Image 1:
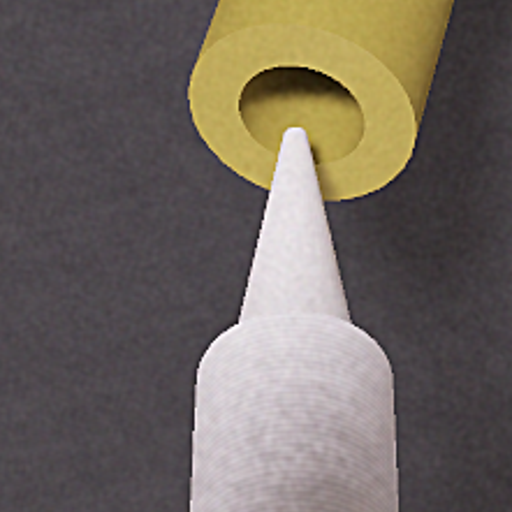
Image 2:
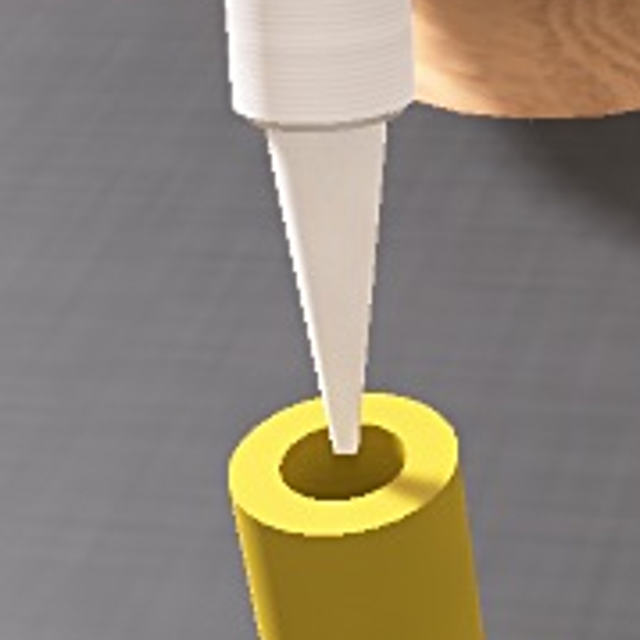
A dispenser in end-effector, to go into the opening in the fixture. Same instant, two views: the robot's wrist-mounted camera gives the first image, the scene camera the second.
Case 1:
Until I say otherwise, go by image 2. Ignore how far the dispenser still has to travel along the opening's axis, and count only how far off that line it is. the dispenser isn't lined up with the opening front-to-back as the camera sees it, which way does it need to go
back, away from the camera
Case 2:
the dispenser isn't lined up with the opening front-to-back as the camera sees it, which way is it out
forward, toward the camera
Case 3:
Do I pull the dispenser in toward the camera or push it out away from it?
Push it out away from the camera, 1 mm.
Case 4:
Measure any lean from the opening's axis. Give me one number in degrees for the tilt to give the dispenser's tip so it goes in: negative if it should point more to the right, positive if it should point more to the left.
-6°
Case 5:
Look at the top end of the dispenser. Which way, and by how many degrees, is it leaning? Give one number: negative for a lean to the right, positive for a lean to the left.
-6°
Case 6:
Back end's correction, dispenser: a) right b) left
b
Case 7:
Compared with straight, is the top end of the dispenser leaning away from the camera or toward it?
Away
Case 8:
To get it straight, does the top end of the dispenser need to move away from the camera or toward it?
Toward
